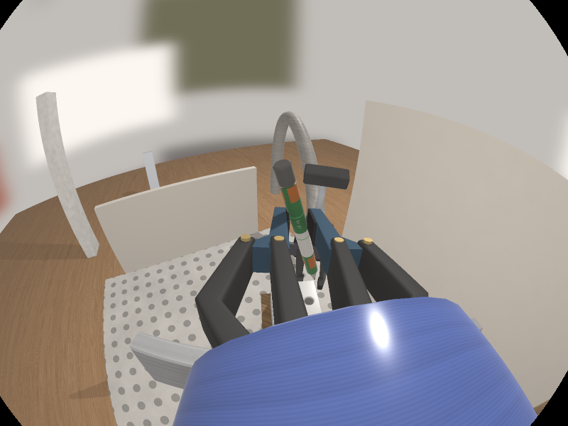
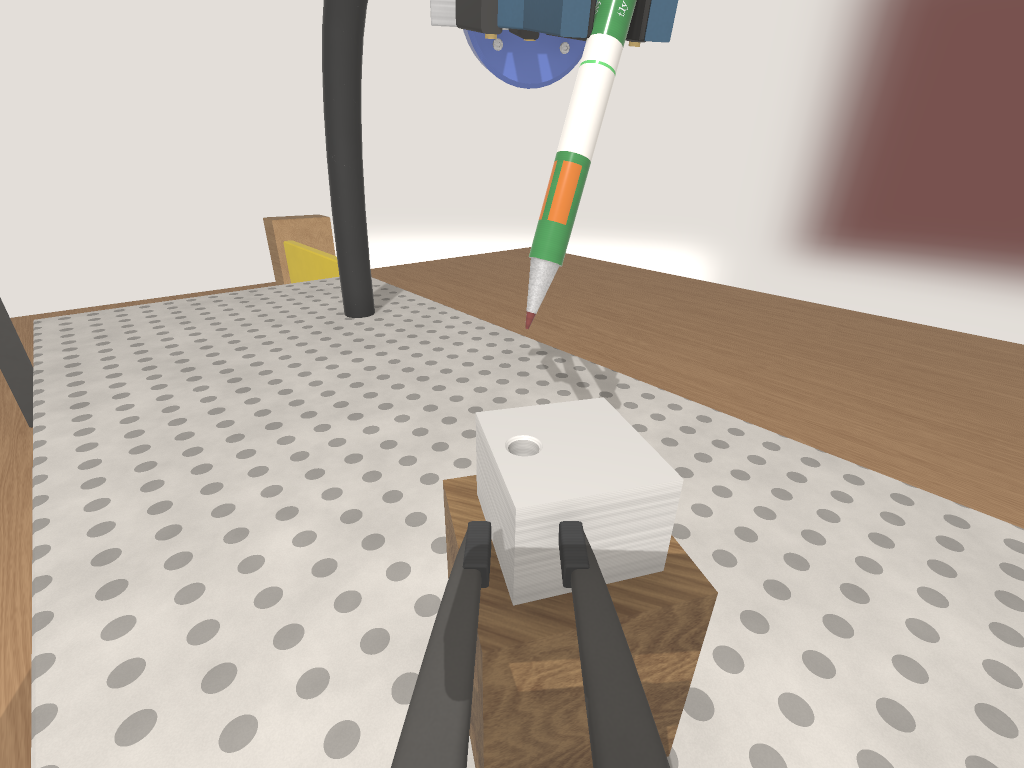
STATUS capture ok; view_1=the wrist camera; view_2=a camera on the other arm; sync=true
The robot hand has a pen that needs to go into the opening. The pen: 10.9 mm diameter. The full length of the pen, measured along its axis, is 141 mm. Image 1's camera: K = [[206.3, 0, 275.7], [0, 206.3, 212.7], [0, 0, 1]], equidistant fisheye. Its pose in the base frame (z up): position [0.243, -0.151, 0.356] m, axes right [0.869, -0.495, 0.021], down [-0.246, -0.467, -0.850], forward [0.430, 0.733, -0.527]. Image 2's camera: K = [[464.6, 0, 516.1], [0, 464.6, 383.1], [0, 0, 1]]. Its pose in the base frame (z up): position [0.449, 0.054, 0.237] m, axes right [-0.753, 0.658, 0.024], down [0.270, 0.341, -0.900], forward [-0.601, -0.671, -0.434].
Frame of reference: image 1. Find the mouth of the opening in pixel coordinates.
(309, 300)
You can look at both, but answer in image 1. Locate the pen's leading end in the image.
(314, 279)
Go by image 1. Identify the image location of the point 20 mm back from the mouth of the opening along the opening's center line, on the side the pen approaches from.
(311, 291)
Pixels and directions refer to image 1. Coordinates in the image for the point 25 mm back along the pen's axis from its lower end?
(311, 268)
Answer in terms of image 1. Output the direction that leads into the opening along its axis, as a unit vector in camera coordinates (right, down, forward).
[-0.02, 0.85, 0.53]
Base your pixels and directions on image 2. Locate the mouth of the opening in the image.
(523, 445)
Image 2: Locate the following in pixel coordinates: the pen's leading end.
(526, 328)
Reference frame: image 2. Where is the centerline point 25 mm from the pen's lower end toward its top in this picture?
(548, 251)
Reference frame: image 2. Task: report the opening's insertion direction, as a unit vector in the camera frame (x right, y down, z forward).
[-0.02, 0.90, 0.43]
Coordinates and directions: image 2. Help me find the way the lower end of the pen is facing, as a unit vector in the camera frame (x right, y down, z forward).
[-0.26, 0.95, 0.17]
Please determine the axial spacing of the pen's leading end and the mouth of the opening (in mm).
43.6
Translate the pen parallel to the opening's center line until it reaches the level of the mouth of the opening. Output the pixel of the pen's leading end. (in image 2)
(522, 442)
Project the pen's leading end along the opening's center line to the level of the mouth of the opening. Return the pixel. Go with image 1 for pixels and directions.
(309, 301)
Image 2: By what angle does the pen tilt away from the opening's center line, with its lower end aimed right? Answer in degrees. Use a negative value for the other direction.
-13
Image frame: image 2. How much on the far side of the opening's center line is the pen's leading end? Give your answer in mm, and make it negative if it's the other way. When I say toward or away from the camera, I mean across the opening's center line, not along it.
1.8
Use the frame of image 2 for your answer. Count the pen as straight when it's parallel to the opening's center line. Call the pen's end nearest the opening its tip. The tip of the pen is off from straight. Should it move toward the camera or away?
away
